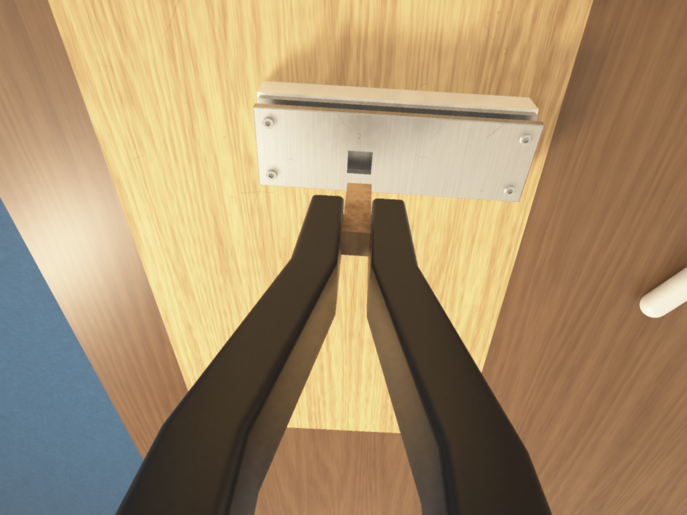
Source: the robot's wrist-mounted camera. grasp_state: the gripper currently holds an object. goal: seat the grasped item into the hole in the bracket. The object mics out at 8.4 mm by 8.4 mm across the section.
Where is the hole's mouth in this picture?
(359, 162)
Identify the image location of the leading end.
(358, 194)
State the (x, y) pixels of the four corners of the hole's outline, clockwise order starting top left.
(348, 150), (373, 152), (371, 174), (346, 173)
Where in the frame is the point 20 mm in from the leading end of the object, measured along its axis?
(356, 223)
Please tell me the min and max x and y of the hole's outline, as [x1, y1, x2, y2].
[346, 150, 373, 174]
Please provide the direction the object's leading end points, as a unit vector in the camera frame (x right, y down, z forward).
[0.06, -0.58, 0.81]
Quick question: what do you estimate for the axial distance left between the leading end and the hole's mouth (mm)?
22.6
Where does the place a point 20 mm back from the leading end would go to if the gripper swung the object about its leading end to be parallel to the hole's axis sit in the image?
(356, 226)
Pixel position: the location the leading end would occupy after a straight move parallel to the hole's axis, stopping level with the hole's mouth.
(360, 164)
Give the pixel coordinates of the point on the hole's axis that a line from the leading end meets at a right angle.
(357, 192)
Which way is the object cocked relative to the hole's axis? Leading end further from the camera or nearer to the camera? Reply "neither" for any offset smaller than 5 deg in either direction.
neither
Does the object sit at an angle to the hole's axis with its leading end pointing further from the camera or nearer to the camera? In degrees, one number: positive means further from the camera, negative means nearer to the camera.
2.6
